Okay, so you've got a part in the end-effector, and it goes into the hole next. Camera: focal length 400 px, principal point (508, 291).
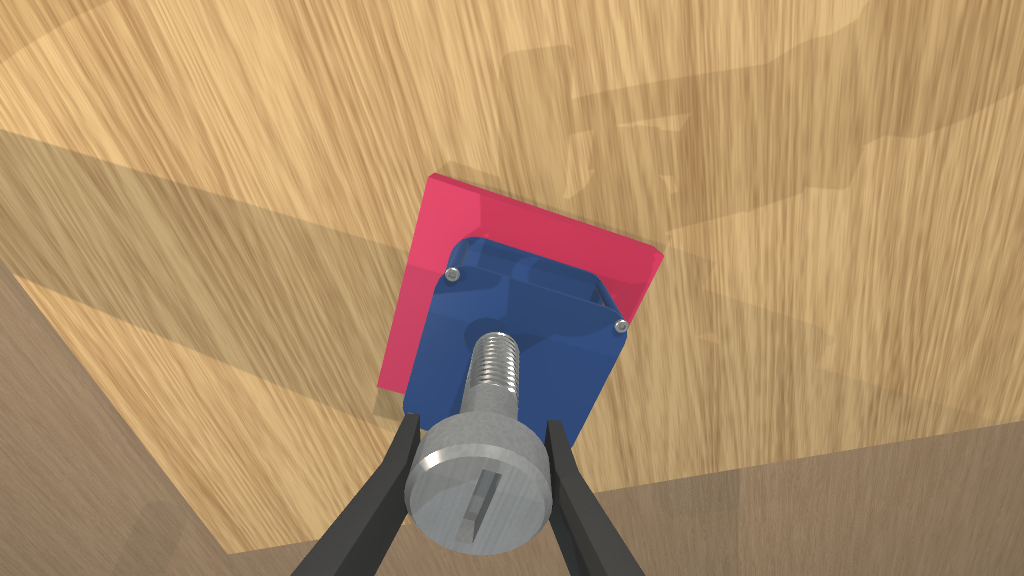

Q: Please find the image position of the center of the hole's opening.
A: (487, 339)
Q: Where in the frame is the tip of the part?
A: (496, 351)
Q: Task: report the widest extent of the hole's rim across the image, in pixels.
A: 48 px
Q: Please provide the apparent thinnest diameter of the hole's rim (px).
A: 41 px
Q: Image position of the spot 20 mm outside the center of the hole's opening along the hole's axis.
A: (484, 364)
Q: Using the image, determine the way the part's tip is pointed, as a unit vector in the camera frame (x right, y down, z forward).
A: [0.04, -0.37, 0.93]
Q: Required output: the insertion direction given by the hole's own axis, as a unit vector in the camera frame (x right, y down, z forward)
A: [0.00, -0.39, 0.92]
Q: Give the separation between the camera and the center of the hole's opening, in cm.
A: 17.9 cm
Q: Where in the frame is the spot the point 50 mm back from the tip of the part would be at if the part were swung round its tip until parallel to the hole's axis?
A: (491, 433)
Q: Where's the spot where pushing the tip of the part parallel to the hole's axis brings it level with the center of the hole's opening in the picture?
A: (497, 343)
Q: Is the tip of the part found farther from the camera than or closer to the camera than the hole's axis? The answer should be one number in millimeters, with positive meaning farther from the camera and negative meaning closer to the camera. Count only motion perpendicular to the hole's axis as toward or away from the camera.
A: +2.1
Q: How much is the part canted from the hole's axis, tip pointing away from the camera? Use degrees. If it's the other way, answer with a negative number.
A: +0.9
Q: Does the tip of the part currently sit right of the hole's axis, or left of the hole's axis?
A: Right
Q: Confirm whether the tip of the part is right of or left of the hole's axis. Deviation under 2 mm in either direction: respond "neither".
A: Right
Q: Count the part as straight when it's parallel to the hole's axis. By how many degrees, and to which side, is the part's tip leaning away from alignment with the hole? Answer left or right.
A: 1.9 degrees, right
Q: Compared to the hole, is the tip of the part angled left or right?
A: Right.
